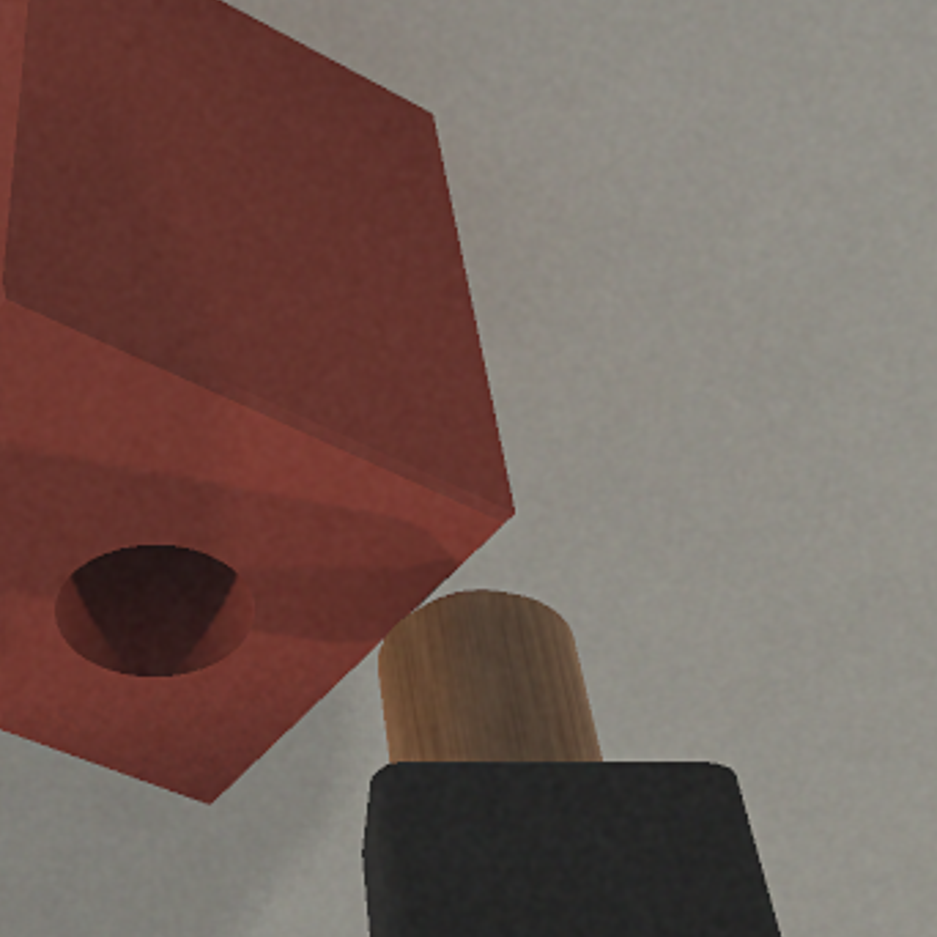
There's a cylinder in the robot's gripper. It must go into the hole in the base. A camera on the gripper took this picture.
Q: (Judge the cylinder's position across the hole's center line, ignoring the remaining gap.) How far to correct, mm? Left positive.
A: 18 mm
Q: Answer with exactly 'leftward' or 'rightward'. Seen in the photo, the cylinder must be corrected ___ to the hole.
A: leftward
